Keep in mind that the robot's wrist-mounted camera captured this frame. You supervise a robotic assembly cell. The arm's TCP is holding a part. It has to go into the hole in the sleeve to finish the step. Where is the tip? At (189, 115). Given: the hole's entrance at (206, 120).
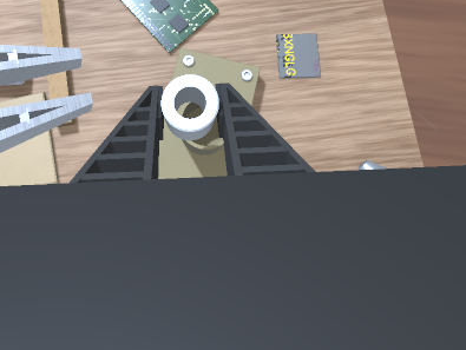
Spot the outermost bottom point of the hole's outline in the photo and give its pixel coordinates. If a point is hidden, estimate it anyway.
(206, 145)
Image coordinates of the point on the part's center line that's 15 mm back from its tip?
(190, 108)
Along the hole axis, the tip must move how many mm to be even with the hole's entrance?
Hard to tell when looking along the axis: about 18 to 38 mm. A side view would settle it.
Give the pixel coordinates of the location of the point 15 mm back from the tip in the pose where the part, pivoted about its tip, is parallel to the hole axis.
(189, 108)
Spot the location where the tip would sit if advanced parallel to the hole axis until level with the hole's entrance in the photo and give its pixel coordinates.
(190, 126)
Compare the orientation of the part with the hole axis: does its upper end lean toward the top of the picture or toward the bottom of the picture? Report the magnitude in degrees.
0°
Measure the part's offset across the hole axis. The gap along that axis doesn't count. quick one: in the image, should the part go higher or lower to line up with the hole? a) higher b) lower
a
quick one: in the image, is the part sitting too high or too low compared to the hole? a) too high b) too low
b
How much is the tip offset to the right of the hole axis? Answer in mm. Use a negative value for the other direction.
-6
